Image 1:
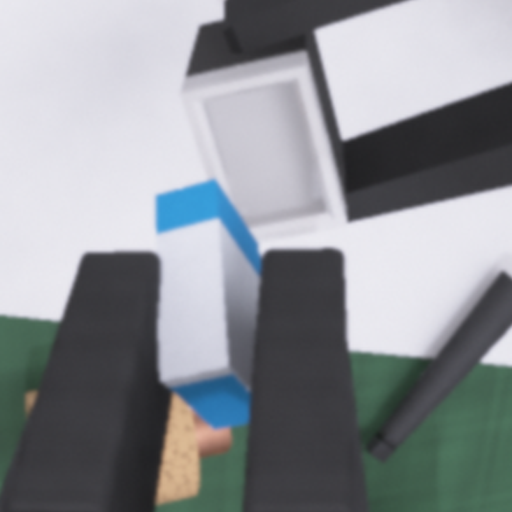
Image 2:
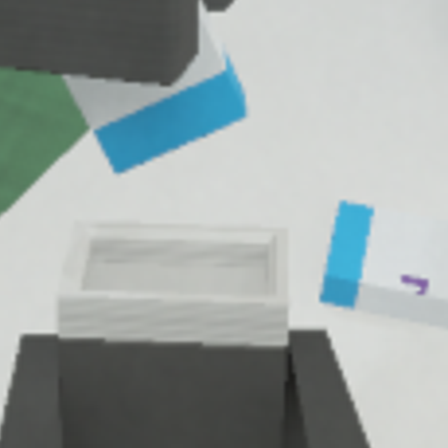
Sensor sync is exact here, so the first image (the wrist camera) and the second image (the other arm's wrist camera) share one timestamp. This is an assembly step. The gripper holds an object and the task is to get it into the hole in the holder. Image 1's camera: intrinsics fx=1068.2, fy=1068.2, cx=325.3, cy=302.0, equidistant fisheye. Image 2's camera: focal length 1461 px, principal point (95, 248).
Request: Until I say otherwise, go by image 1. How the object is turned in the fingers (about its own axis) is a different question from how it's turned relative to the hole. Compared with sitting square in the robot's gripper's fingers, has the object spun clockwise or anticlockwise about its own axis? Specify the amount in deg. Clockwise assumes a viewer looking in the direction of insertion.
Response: anticlockwise, 15°
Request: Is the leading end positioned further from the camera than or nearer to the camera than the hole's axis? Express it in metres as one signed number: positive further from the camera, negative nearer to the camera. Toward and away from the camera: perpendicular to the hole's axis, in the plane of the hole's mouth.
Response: 0.0023
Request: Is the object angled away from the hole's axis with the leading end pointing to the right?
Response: no
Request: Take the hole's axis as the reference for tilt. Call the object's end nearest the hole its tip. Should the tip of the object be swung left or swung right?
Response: It should be swung right.
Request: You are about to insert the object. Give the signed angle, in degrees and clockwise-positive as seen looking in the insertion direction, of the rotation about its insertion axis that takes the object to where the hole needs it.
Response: +5°
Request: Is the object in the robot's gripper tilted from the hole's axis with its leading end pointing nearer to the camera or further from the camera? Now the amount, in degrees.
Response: nearer, 24°
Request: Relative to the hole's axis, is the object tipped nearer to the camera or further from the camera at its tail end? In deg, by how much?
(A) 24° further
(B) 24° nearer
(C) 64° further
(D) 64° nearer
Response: A
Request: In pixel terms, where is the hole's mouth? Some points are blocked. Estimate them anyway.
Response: (265, 162)
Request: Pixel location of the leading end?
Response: (208, 219)
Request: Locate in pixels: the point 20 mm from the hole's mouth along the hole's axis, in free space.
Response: (257, 249)
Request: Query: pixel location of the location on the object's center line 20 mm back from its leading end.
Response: (218, 374)
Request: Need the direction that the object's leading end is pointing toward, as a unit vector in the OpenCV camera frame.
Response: [-0.11, -0.87, 0.49]
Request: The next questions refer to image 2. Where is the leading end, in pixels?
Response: (181, 133)
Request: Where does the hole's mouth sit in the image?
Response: (176, 260)
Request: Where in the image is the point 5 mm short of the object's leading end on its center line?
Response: (160, 91)
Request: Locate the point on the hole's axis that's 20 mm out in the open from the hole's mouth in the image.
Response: (177, 78)
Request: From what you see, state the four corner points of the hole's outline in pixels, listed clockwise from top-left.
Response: (91, 230), (268, 236), (268, 292), (79, 285)
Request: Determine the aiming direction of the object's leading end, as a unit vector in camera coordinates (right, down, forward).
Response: [0.45, 0.80, 0.40]
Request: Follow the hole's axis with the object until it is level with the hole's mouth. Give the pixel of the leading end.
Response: (180, 230)
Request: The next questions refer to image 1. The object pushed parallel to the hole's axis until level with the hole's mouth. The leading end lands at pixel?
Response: (216, 171)
